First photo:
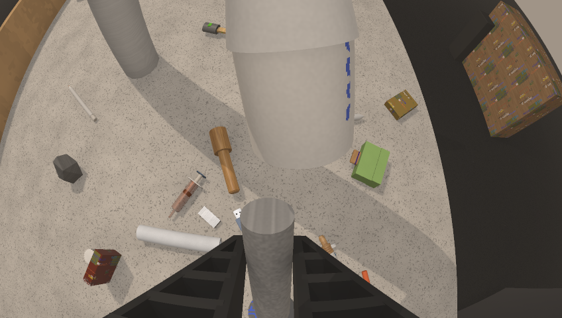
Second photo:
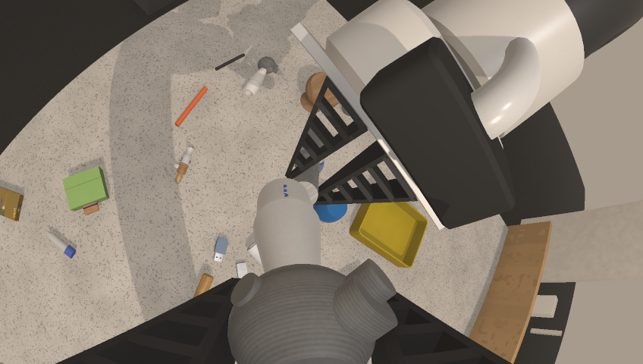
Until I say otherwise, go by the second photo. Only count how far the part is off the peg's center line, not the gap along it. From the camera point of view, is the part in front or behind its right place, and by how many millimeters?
In front, 2.8 mm
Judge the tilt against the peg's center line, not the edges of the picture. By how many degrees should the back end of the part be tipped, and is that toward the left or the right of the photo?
10°, toward the left.
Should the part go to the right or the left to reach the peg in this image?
The right
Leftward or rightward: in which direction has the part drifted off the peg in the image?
Leftward
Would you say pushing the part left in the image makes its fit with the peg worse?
Yes
